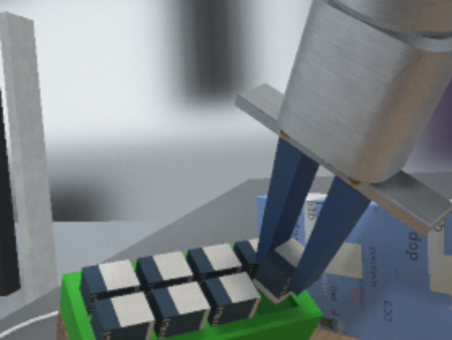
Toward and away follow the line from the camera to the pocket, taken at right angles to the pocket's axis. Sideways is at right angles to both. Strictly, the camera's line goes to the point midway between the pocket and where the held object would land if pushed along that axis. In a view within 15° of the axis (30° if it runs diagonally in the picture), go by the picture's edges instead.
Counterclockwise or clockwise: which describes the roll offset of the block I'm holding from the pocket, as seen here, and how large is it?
Counterclockwise, 20°.
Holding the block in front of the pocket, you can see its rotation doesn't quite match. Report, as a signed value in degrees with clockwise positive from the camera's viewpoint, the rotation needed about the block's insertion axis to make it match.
+20 degrees
